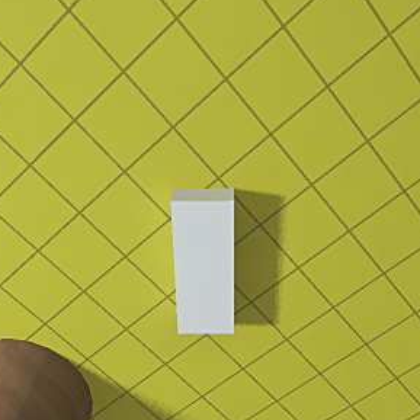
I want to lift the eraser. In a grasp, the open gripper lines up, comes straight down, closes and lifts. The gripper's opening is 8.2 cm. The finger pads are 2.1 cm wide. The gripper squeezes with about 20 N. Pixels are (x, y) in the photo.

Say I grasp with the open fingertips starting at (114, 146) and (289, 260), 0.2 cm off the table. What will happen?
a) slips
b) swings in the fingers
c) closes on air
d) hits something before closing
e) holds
e
